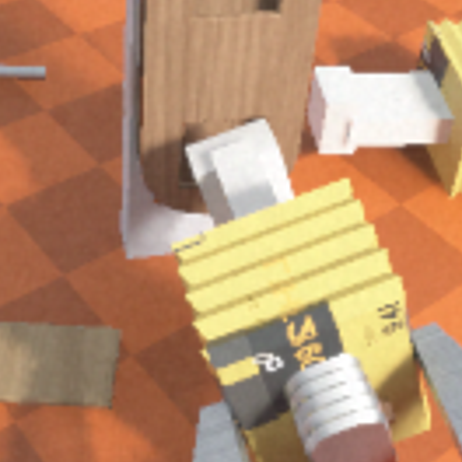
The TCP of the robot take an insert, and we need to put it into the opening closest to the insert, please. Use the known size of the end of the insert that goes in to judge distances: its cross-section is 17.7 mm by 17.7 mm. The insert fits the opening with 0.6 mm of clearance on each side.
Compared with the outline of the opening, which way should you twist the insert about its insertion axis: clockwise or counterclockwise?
Twist it clockwise.
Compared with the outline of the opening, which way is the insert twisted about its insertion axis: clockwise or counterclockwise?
It's twisted counterclockwise.
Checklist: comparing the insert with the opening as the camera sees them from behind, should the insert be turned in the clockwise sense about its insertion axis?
Yes
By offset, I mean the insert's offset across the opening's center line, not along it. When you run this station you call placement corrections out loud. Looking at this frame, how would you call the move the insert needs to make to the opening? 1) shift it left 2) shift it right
1
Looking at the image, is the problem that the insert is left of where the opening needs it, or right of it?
It's right of it.
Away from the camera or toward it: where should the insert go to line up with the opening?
Away from it
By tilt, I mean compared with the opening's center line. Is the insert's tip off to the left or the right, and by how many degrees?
The left, 2°
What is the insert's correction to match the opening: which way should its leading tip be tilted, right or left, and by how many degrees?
Right, 2 degrees
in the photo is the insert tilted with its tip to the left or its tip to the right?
left
